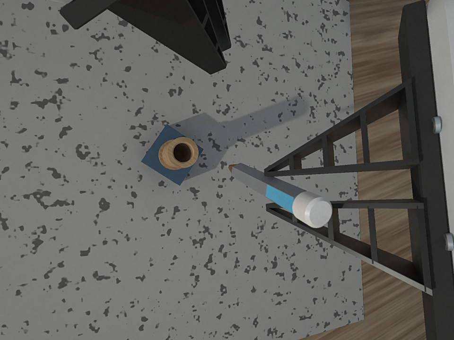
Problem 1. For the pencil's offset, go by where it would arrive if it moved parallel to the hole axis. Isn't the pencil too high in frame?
No
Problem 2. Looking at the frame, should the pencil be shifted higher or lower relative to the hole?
Higher
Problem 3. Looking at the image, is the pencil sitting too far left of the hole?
No
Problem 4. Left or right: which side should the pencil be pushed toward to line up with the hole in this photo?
left
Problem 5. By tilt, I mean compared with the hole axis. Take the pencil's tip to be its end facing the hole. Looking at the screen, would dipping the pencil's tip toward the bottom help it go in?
Yes
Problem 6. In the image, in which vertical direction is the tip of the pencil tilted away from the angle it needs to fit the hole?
Up
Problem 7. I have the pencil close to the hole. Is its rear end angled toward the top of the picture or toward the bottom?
Bottom
